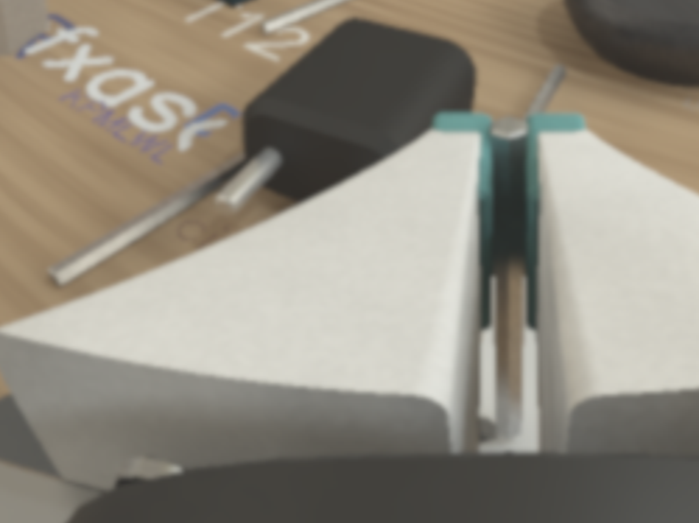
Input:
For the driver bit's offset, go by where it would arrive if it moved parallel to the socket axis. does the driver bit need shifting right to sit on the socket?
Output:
no
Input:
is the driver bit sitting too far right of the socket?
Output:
yes
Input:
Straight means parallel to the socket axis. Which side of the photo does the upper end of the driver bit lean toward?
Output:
The left.
